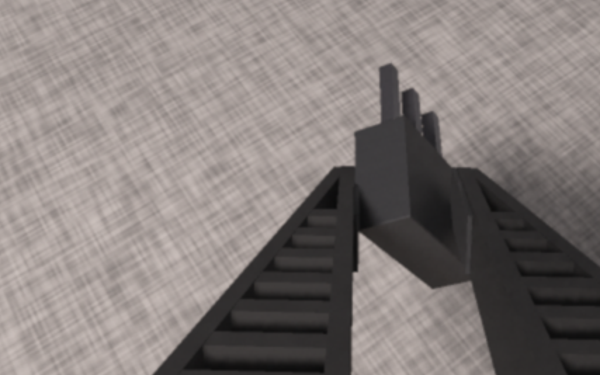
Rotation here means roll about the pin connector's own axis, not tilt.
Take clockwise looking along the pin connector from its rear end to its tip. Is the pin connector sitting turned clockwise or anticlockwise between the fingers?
anticlockwise
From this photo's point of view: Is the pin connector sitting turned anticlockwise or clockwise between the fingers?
anticlockwise
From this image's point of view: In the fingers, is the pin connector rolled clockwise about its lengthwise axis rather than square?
no
